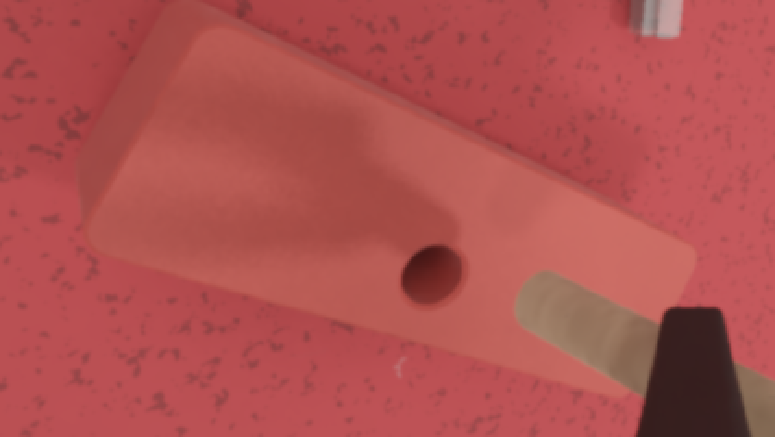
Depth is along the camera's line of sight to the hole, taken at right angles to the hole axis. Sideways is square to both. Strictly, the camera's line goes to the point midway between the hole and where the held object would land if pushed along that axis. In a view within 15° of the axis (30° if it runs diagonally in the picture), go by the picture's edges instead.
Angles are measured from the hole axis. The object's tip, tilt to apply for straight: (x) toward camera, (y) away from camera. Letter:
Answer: y

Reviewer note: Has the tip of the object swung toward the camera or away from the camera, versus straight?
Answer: The tip has swung 7° toward the camera.

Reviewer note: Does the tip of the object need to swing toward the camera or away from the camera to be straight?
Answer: The tip needs to swing 7° away from the camera.

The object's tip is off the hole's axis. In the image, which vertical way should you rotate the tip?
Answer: Up

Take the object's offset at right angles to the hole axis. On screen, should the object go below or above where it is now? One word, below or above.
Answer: below

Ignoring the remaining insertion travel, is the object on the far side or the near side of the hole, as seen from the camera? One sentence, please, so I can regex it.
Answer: It is on the far side.

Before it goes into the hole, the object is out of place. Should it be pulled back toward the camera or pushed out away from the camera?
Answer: Pulled back

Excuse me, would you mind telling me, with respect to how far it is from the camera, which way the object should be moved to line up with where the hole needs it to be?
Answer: Nearer the camera
